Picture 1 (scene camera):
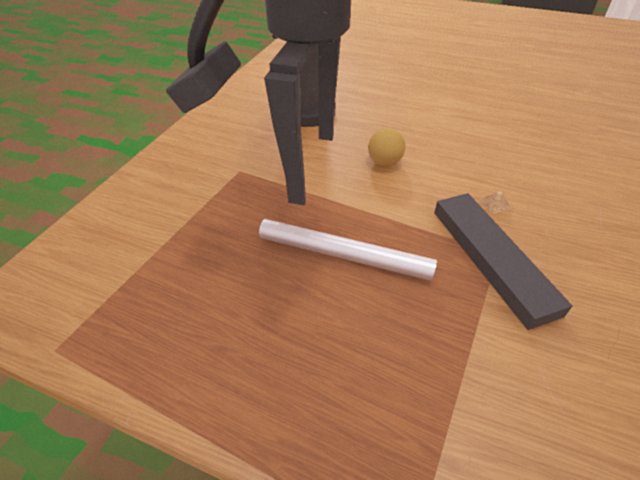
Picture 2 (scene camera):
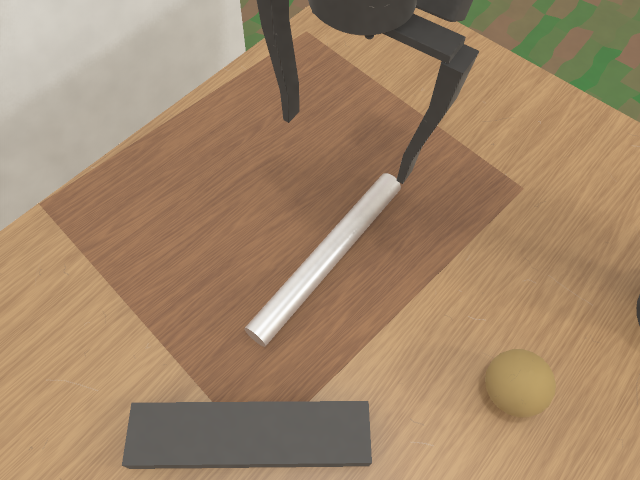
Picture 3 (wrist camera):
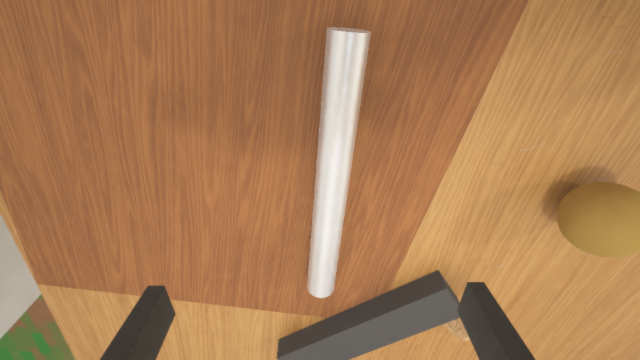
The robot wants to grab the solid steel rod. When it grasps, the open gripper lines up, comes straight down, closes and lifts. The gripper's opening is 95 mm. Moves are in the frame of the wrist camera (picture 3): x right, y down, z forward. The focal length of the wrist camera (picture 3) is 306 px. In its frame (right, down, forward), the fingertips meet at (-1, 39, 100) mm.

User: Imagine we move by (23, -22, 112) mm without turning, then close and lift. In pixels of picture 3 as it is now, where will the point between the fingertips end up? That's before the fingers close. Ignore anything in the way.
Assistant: (351, 204)

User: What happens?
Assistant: It slips out as the fingers close.

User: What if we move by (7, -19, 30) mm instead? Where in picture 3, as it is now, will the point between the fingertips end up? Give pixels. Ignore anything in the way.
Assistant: (333, 227)
